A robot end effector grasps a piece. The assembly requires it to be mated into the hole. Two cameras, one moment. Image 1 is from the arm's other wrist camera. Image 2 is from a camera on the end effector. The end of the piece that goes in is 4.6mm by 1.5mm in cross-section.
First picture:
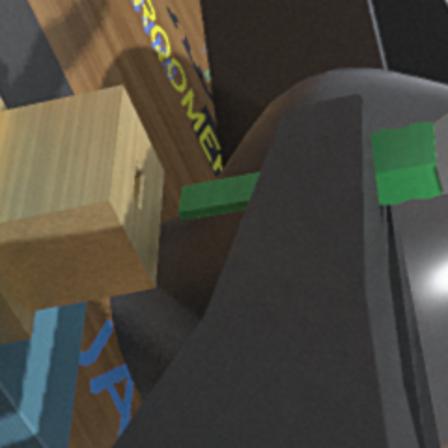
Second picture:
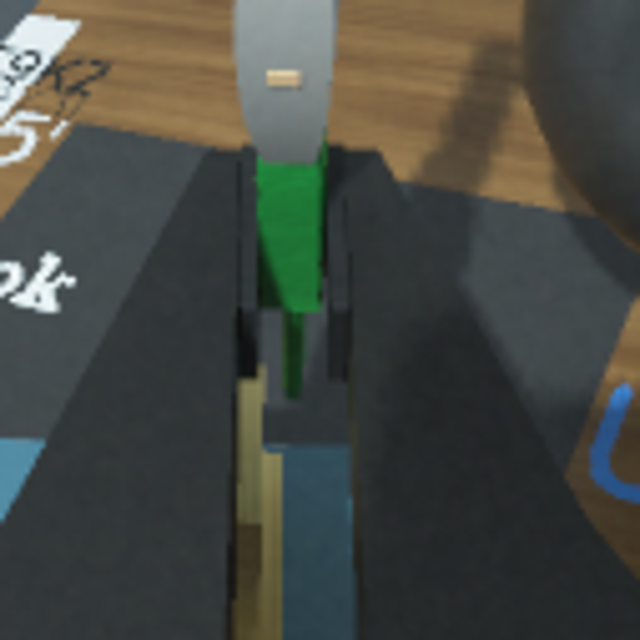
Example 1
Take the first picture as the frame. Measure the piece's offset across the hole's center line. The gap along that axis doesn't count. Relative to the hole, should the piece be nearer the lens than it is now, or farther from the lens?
Nearer
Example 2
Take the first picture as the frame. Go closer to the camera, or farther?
Closer.
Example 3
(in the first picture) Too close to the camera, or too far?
Too far.
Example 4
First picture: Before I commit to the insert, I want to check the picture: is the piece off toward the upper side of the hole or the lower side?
It's off toward the lower side in the picture.
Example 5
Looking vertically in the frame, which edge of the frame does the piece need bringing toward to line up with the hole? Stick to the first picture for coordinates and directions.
The top edge
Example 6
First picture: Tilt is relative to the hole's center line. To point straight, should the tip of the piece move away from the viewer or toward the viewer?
toward
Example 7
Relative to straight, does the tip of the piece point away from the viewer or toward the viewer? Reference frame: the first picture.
away
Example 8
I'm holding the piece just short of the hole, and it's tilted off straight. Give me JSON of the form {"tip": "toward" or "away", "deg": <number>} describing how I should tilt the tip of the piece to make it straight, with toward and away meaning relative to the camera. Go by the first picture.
{"tip": "toward", "deg": 3}
